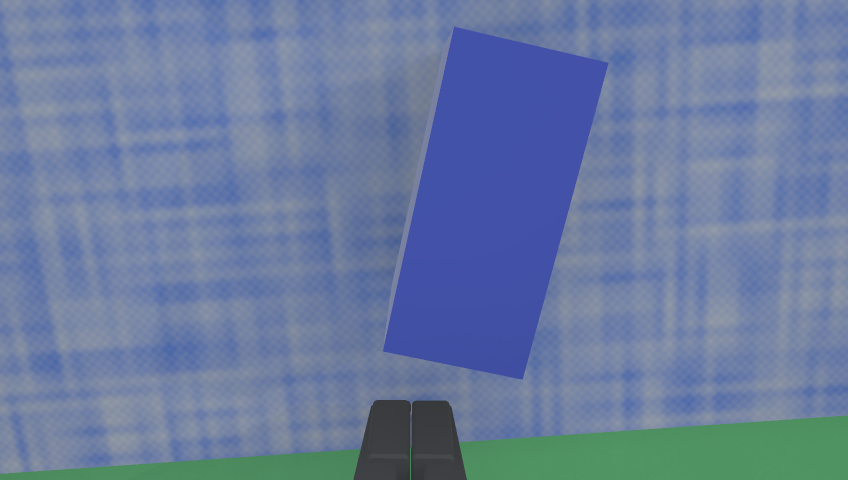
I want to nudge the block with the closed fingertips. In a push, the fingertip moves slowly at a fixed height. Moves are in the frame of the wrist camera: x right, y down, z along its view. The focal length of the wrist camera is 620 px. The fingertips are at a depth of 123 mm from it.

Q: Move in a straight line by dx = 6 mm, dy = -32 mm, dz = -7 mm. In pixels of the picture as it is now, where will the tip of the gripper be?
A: (442, 279)

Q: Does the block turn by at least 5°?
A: No.
